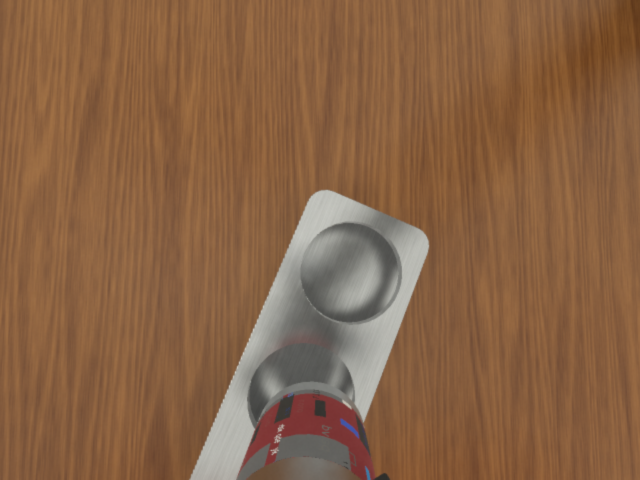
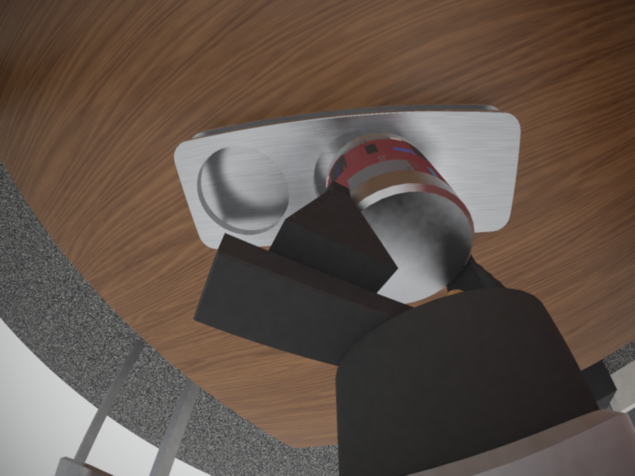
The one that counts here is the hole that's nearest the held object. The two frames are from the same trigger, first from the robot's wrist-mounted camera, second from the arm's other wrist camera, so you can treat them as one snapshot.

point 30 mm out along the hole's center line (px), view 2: [368, 202]
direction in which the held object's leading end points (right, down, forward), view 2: [0.00, -0.57, 0.82]
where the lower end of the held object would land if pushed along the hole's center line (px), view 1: [309, 411]
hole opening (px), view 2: [365, 181]
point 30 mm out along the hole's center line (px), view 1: [302, 428]
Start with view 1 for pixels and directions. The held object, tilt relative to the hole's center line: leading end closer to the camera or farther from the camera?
closer
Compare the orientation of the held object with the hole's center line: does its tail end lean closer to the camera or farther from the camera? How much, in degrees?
3° farther
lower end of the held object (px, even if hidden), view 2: [377, 181]
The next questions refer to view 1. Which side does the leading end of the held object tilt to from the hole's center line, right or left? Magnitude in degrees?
5° right
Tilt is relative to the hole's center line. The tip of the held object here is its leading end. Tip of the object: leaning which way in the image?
Right
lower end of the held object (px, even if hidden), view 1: [310, 433]
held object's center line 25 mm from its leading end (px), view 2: [386, 203]
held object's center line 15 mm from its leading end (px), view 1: [309, 455]
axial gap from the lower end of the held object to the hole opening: 20 mm
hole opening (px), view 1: [302, 397]
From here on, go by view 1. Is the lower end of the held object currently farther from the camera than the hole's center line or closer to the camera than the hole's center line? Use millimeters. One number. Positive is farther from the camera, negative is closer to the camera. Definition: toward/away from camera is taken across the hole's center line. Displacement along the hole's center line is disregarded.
9
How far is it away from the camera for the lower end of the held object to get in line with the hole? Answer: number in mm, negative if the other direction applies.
-9
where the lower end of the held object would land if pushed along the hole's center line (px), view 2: [374, 169]
